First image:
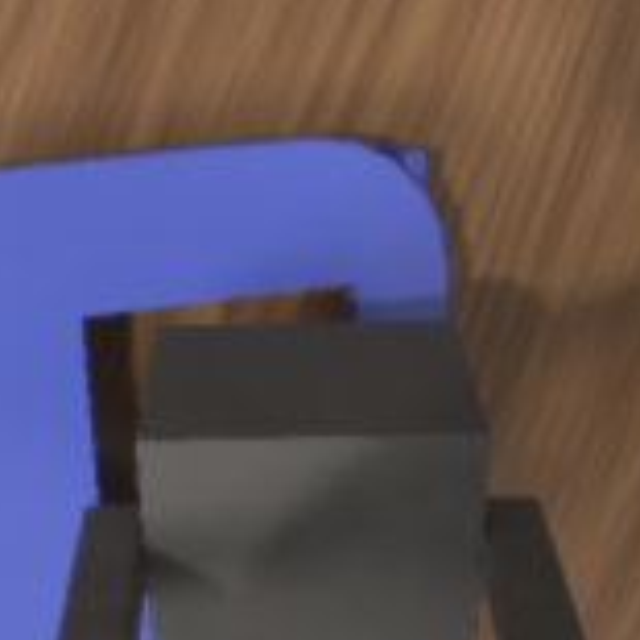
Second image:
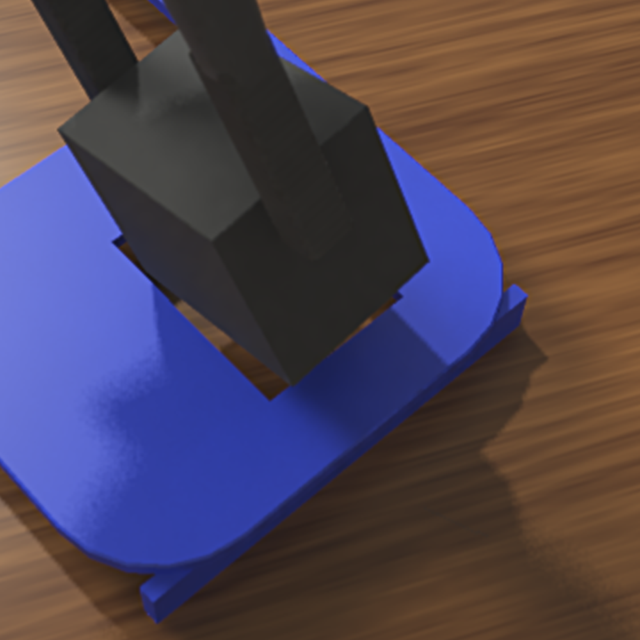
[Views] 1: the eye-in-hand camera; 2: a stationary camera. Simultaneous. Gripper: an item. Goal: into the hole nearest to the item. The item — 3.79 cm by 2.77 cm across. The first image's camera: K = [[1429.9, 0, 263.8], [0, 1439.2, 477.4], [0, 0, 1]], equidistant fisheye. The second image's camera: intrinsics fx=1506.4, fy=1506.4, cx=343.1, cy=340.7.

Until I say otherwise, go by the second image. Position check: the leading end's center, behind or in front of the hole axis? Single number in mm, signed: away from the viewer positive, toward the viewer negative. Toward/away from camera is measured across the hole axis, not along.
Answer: -6.1

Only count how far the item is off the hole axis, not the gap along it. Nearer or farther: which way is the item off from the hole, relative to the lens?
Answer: Nearer

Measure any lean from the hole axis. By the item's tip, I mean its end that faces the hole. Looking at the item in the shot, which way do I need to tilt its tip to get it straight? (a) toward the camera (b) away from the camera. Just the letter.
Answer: b

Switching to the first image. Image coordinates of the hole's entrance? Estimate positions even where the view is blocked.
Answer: (228, 401)

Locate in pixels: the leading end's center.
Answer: (306, 420)

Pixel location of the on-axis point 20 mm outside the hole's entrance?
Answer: (279, 443)

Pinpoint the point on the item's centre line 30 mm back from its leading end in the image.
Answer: (313, 539)

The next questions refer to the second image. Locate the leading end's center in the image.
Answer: (283, 267)

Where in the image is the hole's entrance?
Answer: (256, 269)

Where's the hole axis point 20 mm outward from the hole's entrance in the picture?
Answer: (255, 196)

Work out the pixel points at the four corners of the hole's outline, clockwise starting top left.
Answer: (110, 241), (244, 148), (404, 296), (269, 402)

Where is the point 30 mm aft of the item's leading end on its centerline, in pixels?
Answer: (211, 129)

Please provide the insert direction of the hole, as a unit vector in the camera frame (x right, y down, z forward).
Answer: [-0.04, 0.49, 0.87]

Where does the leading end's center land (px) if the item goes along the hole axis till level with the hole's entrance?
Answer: (282, 301)

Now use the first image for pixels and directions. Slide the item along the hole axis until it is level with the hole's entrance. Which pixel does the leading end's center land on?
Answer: (279, 399)

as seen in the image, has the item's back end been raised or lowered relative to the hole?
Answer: it's been lowered.
